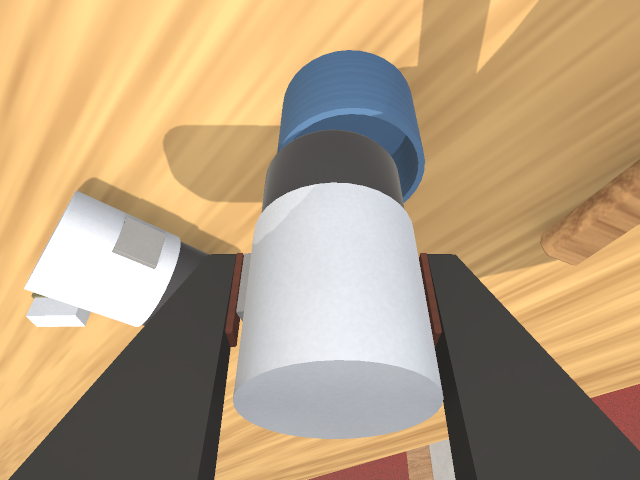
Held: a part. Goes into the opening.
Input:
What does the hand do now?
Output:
Shift the part 4 mm to the right and 1 mm toward the viewer. Then slide it straight in.
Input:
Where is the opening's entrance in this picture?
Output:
[349, 172]
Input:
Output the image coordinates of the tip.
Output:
[331, 181]
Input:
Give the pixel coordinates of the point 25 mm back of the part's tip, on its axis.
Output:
[334, 263]
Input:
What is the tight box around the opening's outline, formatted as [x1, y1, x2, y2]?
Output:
[282, 114, 418, 218]
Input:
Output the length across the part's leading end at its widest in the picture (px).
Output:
125
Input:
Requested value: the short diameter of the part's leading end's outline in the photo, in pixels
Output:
94
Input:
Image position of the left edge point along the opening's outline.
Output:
[282, 174]
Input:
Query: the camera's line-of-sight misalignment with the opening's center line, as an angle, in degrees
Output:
41
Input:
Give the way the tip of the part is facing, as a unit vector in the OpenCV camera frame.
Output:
[0.00, -0.76, 0.65]
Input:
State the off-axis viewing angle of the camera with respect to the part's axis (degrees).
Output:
42
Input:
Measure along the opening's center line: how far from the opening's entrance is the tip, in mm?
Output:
2 mm
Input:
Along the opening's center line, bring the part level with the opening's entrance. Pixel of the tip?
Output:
[331, 175]
